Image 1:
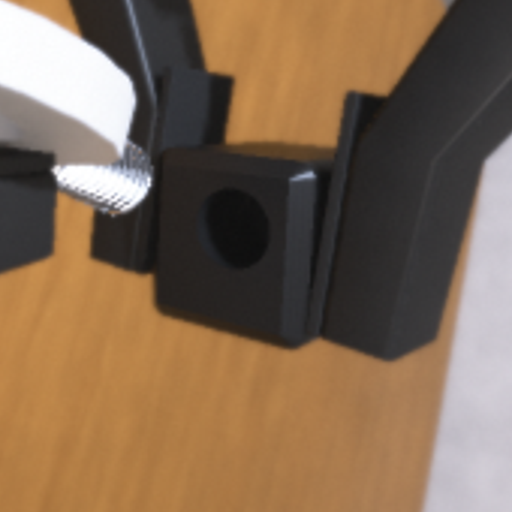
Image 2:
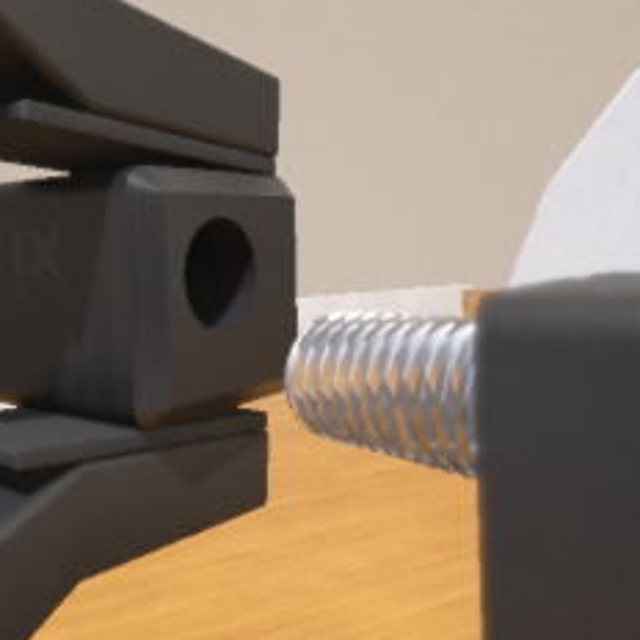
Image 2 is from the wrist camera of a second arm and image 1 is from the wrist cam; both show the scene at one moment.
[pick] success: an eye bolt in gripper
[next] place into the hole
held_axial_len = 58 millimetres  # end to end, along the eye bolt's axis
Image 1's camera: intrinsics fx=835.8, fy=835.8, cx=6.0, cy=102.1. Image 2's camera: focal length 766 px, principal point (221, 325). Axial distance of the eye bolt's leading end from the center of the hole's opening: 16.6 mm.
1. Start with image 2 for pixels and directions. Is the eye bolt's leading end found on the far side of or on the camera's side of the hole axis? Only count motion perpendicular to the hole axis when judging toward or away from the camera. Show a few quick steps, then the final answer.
Image 2: tip at (333, 375), hole at (222, 274)
Image 1: tip at (120, 178), hole at (232, 228)
Let g be the gap along the axis, d the offset away from image 2's camera, and s the offset downward in image 2
s ≈ 8.1 mm
In image 2 it looks 8.6 mm out along the axis: 0.78 g + 0.63 d - 0.04 s = 8.6
In image 1 it looks -9.2 mm across the axis (down is positive): 0.89 d - 0.46 s = -9.2
Solving: g = 16.4 mm, d = -6.2 mm
So: Camera's side

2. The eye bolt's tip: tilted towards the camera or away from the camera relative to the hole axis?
Away
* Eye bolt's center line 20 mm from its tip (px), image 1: (28, 130)
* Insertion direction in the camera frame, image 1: [0.69, 0.00, 0.72]
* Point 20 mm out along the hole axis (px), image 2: (415, 275)
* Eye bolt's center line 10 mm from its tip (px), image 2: (431, 390)
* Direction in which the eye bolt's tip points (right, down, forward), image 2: [-0.52, -0.05, 0.85]
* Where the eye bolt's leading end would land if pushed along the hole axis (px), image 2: (174, 359)
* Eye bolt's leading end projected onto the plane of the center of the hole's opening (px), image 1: (188, 170)

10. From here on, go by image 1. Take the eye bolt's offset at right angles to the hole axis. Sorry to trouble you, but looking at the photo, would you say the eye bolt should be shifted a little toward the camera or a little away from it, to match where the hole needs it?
toward

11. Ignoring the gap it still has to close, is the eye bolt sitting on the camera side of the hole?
No
